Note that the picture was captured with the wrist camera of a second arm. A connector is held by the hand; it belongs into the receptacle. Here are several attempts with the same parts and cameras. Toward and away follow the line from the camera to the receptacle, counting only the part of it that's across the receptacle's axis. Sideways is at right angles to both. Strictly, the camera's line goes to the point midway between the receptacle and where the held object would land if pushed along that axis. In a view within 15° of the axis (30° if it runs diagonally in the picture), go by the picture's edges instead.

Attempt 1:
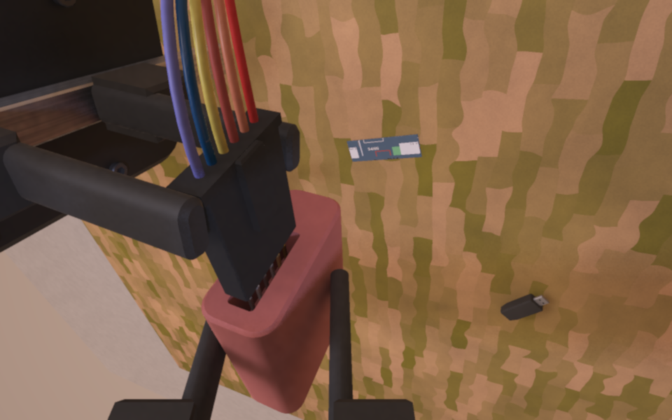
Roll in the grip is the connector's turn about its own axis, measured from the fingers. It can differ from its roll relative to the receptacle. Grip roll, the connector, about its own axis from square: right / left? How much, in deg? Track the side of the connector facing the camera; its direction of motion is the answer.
0°

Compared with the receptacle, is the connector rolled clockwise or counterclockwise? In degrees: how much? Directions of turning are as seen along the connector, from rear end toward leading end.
0°

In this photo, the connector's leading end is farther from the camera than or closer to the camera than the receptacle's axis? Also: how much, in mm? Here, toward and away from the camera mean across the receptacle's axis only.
0.1 mm farther
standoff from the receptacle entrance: 2.9 mm

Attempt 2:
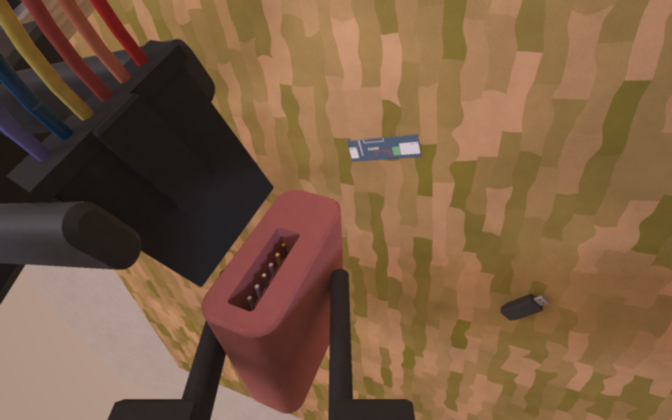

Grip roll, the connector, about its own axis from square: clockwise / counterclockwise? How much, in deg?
22° clockwise

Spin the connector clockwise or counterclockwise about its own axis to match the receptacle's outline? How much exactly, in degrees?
11° counterclockwise

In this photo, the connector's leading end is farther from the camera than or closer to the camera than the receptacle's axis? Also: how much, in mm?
3.6 mm closer
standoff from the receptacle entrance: 17.6 mm

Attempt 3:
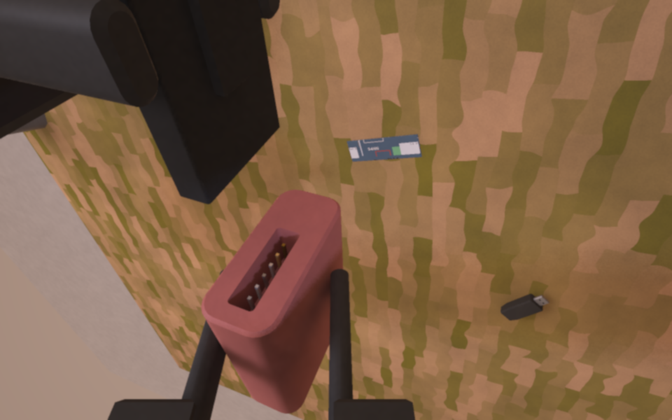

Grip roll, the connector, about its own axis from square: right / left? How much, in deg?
0°

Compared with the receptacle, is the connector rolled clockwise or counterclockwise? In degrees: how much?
0°

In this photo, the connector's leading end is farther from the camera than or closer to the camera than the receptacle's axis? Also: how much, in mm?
0.0 mm
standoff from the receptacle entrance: 29.1 mm

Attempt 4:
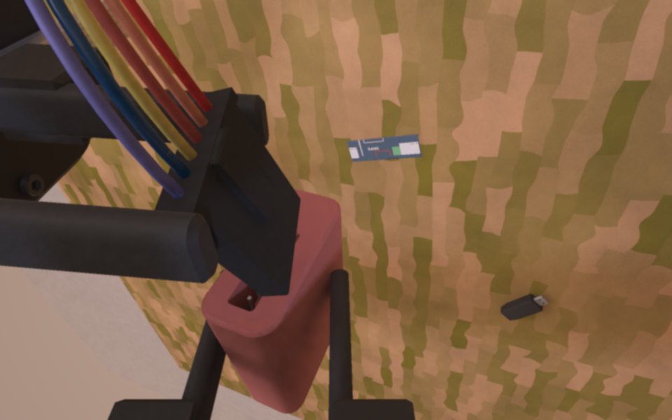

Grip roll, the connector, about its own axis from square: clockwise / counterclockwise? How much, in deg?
2° clockwise

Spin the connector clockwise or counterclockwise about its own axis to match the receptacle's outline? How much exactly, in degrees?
17° clockwise

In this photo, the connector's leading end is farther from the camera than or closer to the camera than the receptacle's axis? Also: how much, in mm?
3.2 mm closer
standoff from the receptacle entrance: 9.3 mm

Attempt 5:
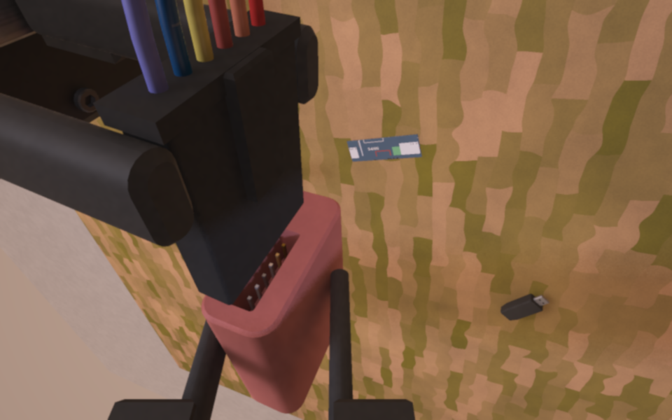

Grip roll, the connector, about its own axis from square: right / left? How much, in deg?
0°

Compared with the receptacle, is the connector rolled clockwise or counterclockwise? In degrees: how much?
1° clockwise

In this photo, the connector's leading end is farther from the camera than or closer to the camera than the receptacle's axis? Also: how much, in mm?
12.9 mm closer
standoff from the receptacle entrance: 22.7 mm

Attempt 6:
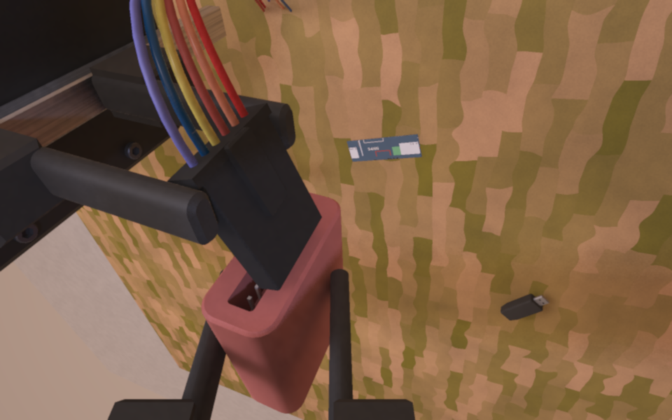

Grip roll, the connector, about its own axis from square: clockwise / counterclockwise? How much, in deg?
1° clockwise

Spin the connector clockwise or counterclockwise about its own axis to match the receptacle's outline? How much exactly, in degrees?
0°

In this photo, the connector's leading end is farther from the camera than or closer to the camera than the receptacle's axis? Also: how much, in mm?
0.3 mm farther
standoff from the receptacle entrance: 2.3 mm

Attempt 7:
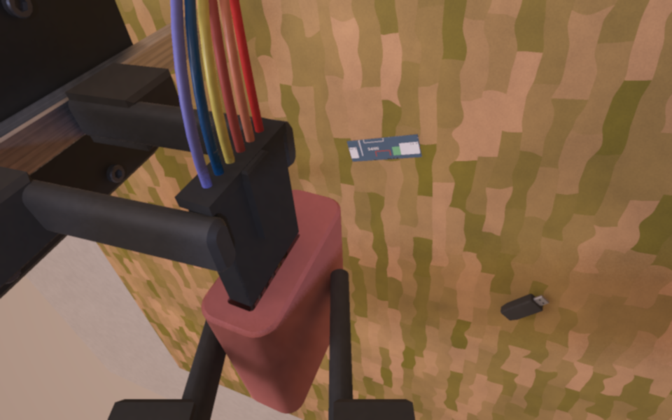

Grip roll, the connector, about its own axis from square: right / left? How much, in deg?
6° left

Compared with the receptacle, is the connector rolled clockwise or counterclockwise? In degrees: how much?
0°
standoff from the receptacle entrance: 1.0 mm
